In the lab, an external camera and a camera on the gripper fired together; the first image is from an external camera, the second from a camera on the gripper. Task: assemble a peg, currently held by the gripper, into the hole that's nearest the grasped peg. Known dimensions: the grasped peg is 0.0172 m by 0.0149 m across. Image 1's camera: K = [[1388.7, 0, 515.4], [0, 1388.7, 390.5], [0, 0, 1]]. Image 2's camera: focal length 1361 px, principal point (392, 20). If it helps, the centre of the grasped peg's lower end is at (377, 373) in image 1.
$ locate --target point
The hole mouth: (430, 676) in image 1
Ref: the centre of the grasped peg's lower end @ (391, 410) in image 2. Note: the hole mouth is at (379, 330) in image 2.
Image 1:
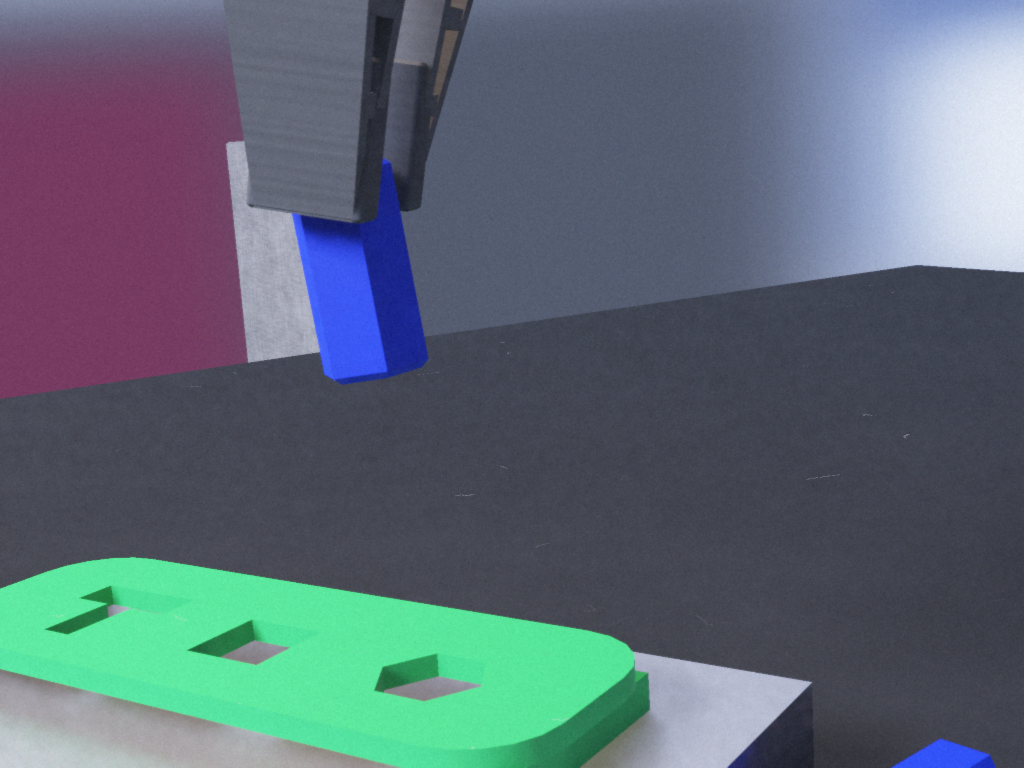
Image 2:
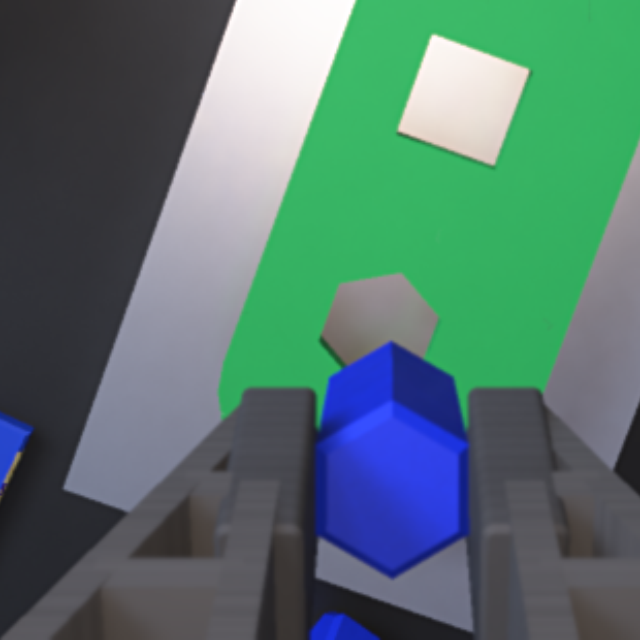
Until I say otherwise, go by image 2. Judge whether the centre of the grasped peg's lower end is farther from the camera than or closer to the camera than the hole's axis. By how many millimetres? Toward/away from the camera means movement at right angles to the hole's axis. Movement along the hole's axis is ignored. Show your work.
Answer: Image 2: leading end at (391, 410), hole at (379, 330)
Image 1: leading end at (377, 373), hole at (430, 676)
Let g be the gap along the axis, d the offset away from image 2's camera, and s the offset to the right in image 2
s ≈ 1.7 mm
In image 2 it looks 9.3 mm out along the axis: 0.3 g + 0.96 d - 0.01 s = 9.3
In image 1 it looks 46.5 mm out along the axis: 0.93 g - 0.12 d + 0.36 s = 46.5
Solving: g = 48.6 mm, d = -5.5 mm
So: 5.5 mm closer
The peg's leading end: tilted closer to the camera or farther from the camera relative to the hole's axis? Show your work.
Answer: Leading end at (391, 410)
30 mm back along its center line: (392, 486)
If it were straight, that would be at (391, 522)
The difference has a component of 35.1 px closer to the camera
At about 9.91 px/mm, that's 35.1 / 9.91 = 3.5 mm
Its back end leans asin(3.5 / 30) = 7° that way, so its leading end points farther from the camera
So: farther
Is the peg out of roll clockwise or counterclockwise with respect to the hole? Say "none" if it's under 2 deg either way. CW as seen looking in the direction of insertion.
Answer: counterclockwise
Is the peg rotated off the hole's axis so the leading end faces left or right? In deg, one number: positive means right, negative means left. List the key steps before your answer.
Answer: Leading end at (391, 410)
30 mm back along its center line: (392, 486)
If it were straight, that would be at (391, 522)
The difference has a component of 0.1 px right
At about 10.21 px/mm, that's 0.1 / 10.21 = 0.0 mm
Its back end leans asin(0.0 / 30) = 0° that way
So: 0
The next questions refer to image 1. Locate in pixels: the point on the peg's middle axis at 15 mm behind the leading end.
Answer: (358, 278)
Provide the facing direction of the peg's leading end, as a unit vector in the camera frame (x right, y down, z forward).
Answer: [0.18, 0.97, 0.16]
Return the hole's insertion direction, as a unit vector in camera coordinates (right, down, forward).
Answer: [0.06, 0.98, 0.19]
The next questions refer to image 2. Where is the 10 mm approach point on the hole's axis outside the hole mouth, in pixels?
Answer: (379, 351)
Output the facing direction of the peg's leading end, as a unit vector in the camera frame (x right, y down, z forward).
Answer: [0.00, 0.04, 1.00]
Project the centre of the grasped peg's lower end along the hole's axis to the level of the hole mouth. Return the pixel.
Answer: (391, 297)
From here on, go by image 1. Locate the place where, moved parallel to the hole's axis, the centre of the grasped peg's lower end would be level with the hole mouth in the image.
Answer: (402, 671)
